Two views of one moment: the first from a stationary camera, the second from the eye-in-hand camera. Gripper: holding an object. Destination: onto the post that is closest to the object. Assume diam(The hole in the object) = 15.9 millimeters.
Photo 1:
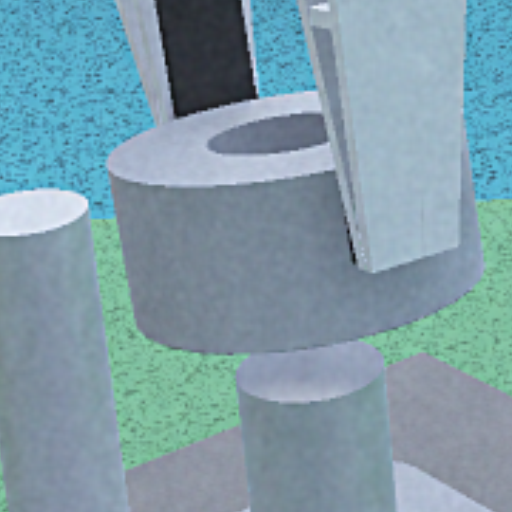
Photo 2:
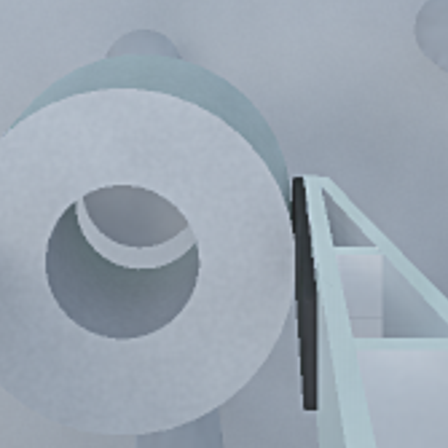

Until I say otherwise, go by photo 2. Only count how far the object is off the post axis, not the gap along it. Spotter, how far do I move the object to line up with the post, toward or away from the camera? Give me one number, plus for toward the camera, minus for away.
-1.0 mm
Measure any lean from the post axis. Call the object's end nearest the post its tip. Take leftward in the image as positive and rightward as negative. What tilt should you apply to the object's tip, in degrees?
7°
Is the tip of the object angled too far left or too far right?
Too far right
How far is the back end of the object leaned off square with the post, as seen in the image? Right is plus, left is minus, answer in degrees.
-7°
